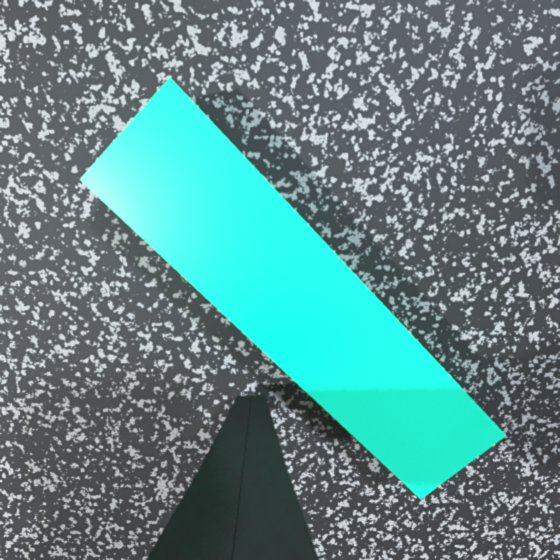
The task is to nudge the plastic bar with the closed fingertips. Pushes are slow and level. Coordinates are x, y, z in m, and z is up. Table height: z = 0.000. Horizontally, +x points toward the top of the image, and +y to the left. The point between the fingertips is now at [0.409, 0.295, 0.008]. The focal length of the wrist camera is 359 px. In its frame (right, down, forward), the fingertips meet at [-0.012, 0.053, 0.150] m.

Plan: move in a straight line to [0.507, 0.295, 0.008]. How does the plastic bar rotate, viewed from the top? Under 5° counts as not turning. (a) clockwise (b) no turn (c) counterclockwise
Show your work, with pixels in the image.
The push goes from [251, 405] to [246, 159].
In the image, it goes mostly up.
The center of mass is at [310, 309]. Projected to the push's height, it's at [309, 305].
The push's line passes left of the center of mass.
Pushing up, left of the center of mass, turns it clockwise.
Answer: a
